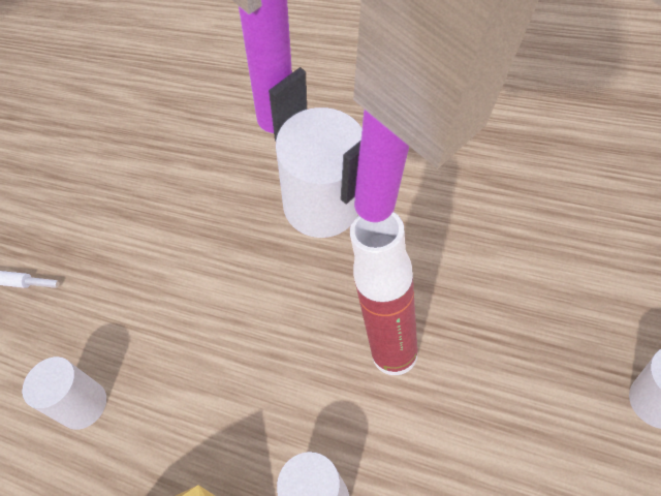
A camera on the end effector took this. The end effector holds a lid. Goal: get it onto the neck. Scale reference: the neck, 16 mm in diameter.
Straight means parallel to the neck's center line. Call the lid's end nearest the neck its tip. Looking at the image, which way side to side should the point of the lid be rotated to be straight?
Right
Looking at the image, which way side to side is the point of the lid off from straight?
Left
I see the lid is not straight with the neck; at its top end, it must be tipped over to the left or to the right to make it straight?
It must be tipped to the left.
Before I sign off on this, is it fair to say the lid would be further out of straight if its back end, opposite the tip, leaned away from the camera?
No
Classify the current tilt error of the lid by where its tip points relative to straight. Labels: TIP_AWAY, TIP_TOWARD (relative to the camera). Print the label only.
TIP_AWAY
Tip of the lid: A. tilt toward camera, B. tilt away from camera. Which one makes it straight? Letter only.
A
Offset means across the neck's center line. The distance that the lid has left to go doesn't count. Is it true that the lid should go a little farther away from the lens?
No
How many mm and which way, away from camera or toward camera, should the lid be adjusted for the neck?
2.3 mm toward the camera.
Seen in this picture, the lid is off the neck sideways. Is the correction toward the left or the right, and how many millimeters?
Toward the right, 14.0 mm
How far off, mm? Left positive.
14.0 mm
